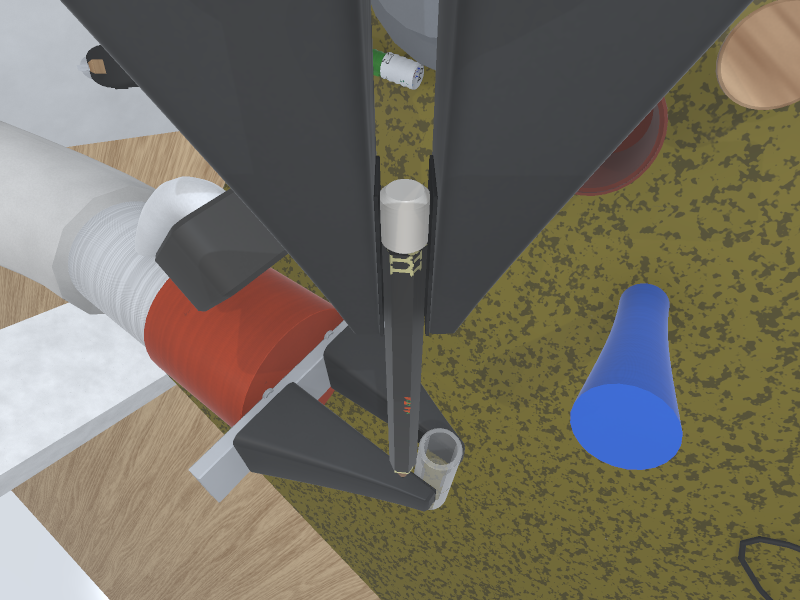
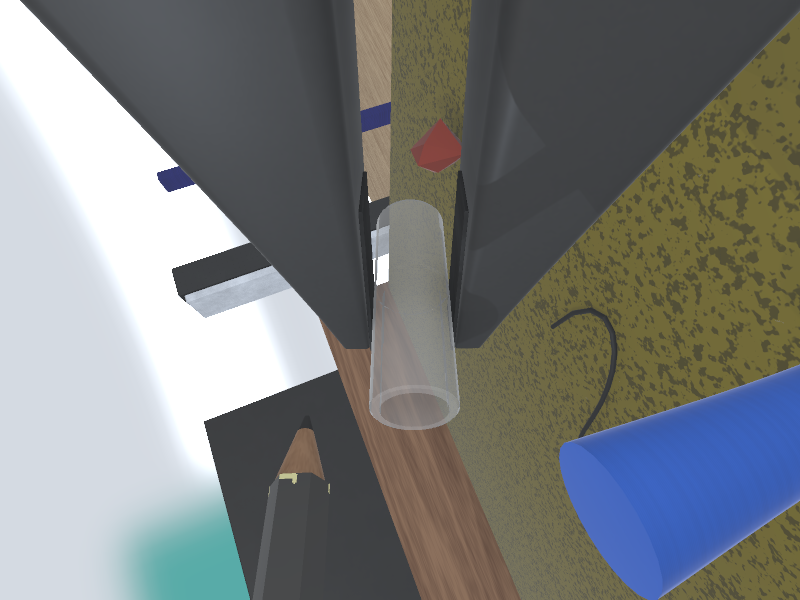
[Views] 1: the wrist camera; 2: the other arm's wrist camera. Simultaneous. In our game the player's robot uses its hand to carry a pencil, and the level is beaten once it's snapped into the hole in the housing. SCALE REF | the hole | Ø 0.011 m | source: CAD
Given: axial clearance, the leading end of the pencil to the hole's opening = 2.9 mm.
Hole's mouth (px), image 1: (440, 448)
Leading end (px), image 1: (402, 476)
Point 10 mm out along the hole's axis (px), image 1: (444, 435)
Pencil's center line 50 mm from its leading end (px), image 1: (403, 386)
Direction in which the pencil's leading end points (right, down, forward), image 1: [0.00, 0.69, 0.73]
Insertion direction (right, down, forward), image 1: [-0.04, 0.62, 0.78]
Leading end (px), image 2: (307, 416)
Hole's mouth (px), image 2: (414, 410)
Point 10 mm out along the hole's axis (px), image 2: (416, 473)
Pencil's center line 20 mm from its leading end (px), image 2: (291, 564)
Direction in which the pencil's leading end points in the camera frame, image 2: [-0.04, -0.70, 0.71]
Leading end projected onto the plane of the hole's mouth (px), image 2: (309, 399)
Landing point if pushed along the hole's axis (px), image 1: (402, 480)
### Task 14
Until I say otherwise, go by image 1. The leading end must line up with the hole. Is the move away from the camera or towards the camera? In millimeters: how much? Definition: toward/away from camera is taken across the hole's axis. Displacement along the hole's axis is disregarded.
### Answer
Away, 13 mm
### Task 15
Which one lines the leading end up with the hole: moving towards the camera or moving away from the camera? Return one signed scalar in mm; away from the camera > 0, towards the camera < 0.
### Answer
13
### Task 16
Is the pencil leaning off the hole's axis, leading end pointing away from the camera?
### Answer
No
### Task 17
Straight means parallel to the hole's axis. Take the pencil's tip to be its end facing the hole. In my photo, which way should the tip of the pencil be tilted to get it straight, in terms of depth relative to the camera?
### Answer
Away from the camera
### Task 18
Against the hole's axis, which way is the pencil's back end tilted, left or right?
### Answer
Left
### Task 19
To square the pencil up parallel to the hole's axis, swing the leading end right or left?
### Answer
Left
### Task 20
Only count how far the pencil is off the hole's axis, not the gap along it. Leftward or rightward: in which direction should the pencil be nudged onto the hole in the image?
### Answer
Rightward
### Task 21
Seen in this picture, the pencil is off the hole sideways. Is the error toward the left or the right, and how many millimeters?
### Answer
Toward the left, 10 mm
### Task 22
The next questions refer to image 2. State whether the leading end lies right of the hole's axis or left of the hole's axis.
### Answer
Left
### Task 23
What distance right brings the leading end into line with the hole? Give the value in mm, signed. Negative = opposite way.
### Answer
16
